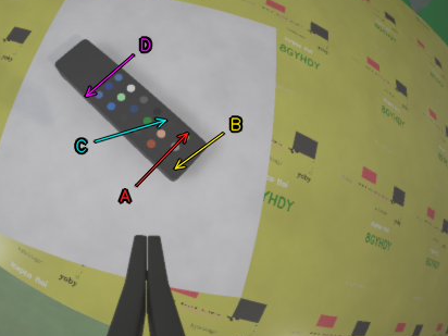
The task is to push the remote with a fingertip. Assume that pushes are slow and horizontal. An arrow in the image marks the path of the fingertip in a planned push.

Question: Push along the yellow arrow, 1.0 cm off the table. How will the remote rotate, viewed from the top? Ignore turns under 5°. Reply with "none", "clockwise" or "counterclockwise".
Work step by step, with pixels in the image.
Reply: The push goes from [223, 133] to [175, 168].
In the image, it goes mostly left.
The center of mass is at [125, 103].
The push's line passes below the center of mass.
Pushing left, below the center of mass, turns it clockwise.
Answer: clockwise
